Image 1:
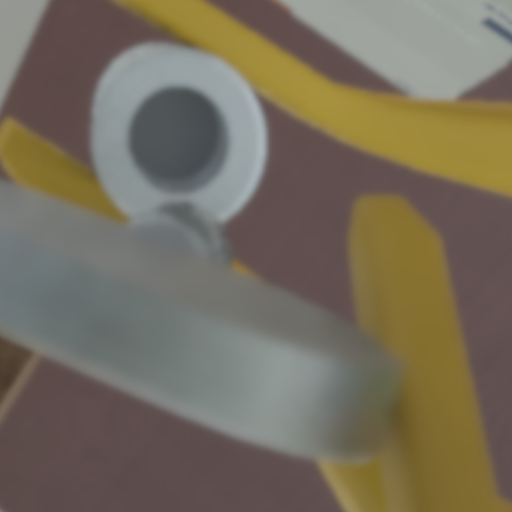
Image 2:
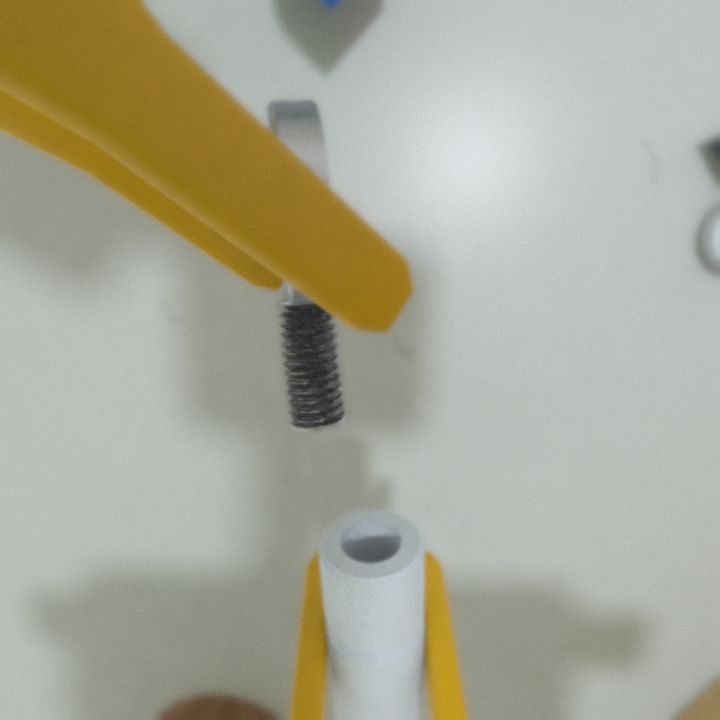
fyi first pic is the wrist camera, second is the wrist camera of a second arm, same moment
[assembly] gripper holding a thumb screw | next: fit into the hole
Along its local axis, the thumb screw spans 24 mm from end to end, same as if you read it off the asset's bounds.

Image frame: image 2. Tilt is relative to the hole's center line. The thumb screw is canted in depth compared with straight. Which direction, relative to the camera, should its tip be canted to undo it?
Away from the camera
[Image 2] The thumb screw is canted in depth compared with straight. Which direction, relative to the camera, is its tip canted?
Toward the camera
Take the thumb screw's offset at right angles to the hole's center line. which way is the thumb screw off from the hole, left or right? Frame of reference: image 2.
left
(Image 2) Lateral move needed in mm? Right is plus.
4.1 mm
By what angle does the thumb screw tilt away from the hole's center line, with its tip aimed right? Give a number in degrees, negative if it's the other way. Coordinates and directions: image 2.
1
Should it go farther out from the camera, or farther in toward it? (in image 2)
Farther out from the camera, 1.4 mm.
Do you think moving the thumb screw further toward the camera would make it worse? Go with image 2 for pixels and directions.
Yes
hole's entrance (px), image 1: (178, 139)
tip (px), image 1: (182, 256)
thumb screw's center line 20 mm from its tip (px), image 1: (120, 310)
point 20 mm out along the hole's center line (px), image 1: (202, 173)
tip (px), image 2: (317, 423)
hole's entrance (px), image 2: (371, 540)
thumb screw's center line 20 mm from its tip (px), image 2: (292, 175)
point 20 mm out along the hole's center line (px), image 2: (361, 346)
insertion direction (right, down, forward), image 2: [0.05, 0.94, 0.33]
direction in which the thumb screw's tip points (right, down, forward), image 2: [0.08, 0.98, 0.17]
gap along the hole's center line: 13.9 mm
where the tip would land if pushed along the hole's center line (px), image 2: (329, 553)
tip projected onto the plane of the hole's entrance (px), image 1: (169, 218)
